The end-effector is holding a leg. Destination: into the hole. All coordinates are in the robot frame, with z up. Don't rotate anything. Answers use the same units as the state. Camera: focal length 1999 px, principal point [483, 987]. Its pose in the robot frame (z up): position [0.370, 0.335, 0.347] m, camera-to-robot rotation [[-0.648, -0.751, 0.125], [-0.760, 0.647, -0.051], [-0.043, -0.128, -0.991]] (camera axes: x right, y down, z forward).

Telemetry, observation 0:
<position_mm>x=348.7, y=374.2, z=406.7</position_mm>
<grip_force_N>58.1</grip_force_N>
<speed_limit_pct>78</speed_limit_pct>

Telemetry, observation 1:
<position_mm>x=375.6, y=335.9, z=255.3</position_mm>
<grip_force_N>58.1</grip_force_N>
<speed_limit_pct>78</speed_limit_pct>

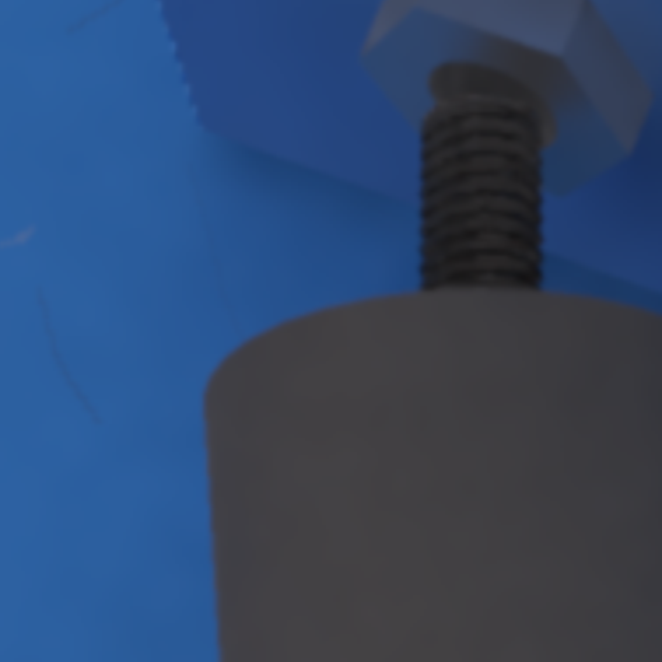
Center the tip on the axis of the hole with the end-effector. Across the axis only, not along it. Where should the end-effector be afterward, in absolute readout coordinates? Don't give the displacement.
x=375.5, y=335.8, z=255.1
